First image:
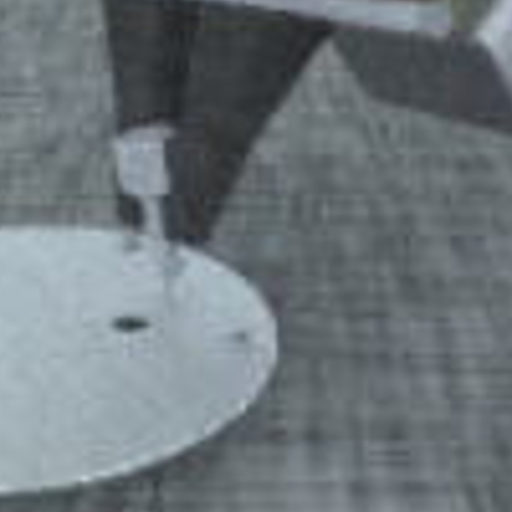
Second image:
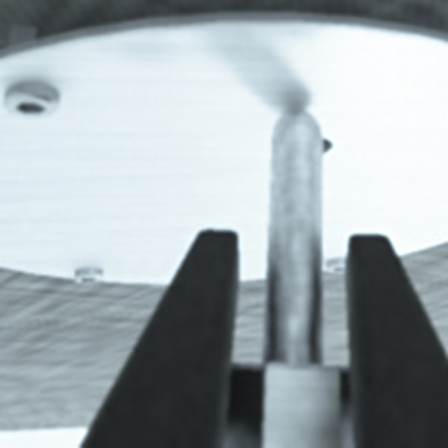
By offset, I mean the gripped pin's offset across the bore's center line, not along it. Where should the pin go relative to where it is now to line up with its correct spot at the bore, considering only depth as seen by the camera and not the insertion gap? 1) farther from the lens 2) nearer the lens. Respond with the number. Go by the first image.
2

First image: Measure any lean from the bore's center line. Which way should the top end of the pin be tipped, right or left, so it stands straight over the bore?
It should be tipped right.

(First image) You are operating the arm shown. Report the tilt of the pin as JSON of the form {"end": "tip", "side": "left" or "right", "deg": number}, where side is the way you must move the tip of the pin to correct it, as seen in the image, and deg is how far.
{"end": "tip", "side": "left", "deg": 8.0}

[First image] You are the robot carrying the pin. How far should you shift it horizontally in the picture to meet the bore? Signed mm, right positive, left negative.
-10 mm

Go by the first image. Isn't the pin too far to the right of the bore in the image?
Yes

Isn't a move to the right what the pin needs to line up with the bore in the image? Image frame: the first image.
No

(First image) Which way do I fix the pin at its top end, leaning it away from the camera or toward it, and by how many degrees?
Toward the camera, 1.6°

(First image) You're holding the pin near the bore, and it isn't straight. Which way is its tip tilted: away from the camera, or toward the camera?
toward

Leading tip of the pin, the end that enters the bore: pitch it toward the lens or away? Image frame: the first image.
Away
